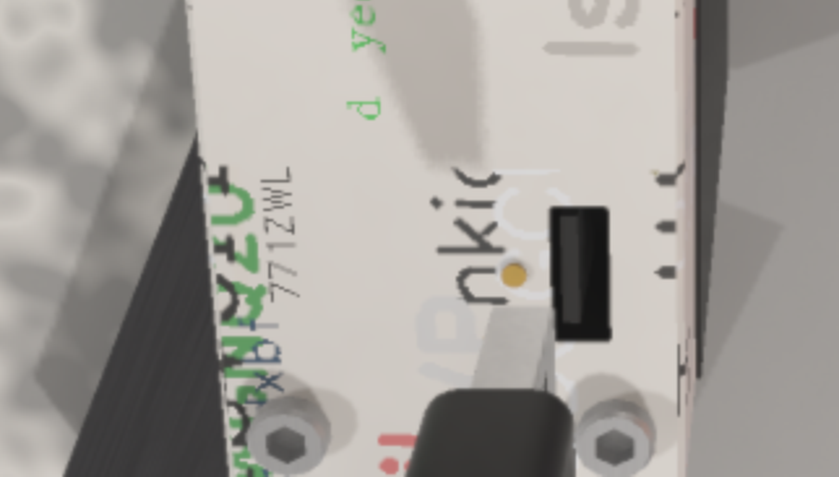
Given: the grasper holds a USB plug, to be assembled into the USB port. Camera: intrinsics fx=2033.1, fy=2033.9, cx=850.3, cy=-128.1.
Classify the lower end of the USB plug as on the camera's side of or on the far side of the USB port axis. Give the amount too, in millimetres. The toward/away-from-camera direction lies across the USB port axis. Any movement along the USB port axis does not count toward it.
Far side, 2.4 mm
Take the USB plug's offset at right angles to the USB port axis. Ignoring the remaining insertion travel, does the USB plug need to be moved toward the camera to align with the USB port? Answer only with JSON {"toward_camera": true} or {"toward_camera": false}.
{"toward_camera": true}
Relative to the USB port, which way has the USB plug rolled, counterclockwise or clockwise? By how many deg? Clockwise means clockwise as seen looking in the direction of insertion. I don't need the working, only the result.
0°
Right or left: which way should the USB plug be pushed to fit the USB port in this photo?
It should be pushed to the right.
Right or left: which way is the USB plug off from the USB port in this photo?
It's off to the left.
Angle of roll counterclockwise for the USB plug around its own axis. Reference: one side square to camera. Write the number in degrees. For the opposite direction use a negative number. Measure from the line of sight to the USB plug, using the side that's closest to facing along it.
13
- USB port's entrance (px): (580, 275)
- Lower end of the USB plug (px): (525, 375)
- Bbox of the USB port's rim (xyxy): [548, 205, 611, 342]
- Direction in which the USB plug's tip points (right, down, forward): [-0.02, -0.33, 0.94]
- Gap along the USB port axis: 11.2 mm
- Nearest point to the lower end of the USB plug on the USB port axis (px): (564, 354)
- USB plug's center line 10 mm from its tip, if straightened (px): (506, 457)
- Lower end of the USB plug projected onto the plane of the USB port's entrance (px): (544, 294)
